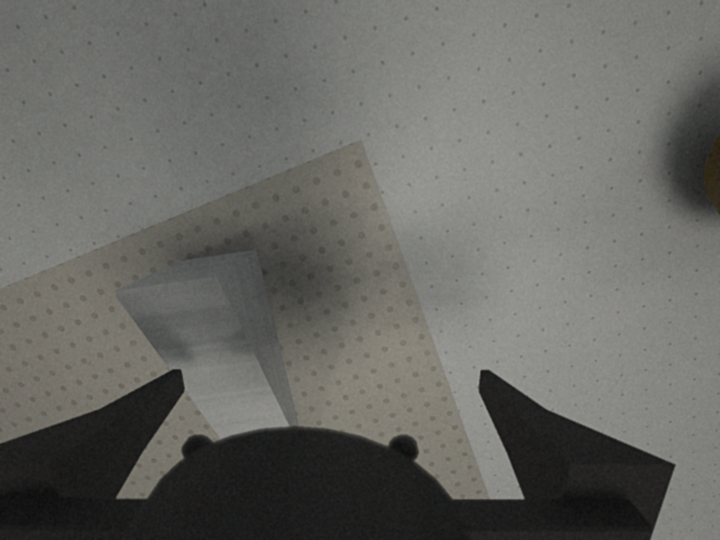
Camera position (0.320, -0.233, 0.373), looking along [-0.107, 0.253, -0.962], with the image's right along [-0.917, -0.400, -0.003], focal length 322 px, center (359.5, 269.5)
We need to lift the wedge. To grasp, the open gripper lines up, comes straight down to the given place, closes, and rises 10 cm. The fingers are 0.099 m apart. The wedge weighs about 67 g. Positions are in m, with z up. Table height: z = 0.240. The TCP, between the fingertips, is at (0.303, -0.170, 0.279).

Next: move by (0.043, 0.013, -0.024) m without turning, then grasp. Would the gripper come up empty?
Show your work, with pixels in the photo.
Open fingertips: (102, 333) and (348, 333)
Their height above the table: 0.016 m
Way in: clear.
The fingers overlap it by 0.015 m from their tips.
Width at the pads: 0.034 m
Once gripped, the pads press on it about 5° from head-on.
Weight: about 67 g
Center of mass: (229, 350), 0.009 m horizontally from the middle of where it's gripped
The pads can hold that.
Answer: No

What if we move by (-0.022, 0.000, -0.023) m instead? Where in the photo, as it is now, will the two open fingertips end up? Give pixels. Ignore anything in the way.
(266, 364) and (506, 364)

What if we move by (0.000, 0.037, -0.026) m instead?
(192, 411) and (416, 411)

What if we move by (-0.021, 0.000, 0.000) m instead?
(241, 400) and (531, 400)
